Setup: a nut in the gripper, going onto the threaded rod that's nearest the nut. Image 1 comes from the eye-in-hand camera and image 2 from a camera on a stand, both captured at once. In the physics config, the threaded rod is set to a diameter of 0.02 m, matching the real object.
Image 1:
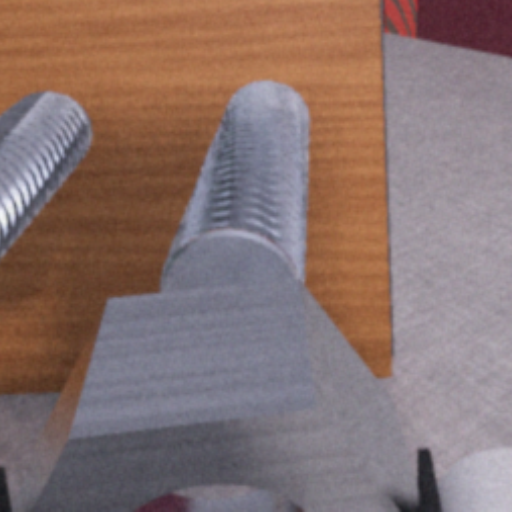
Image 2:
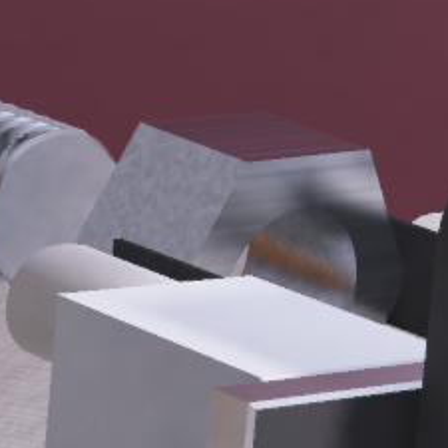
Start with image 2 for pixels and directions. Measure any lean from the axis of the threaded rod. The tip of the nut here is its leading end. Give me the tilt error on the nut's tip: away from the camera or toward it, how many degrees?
Toward the camera, 7°
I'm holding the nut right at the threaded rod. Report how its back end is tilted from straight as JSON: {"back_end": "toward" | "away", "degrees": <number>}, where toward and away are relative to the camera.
{"back_end": "away", "degrees": 7}
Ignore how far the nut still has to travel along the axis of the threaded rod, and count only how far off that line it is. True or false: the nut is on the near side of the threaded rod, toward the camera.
False
